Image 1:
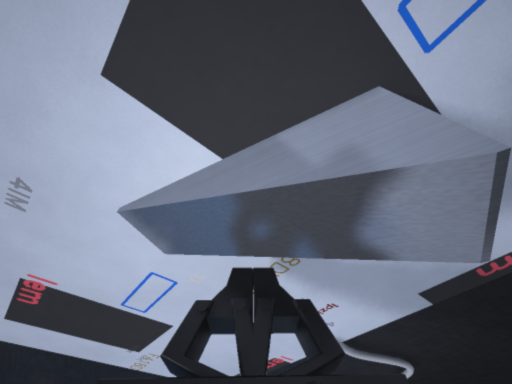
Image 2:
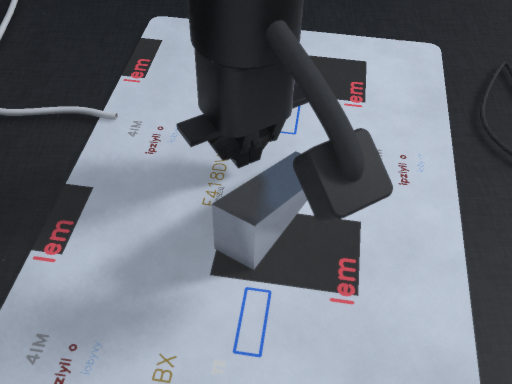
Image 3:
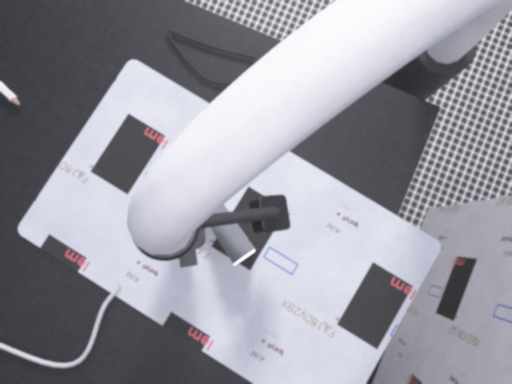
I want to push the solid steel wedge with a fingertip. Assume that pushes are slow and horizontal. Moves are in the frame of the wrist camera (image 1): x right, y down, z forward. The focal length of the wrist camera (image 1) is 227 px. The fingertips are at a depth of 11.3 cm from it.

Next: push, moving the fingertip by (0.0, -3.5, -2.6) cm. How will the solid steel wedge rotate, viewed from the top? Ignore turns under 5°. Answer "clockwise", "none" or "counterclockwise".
clockwise

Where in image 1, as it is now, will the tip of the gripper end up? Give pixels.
(251, 210)

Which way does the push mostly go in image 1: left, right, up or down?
up

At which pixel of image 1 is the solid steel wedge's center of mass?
(289, 195)

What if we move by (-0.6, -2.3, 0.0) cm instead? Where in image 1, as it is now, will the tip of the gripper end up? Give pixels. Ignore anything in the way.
(241, 231)
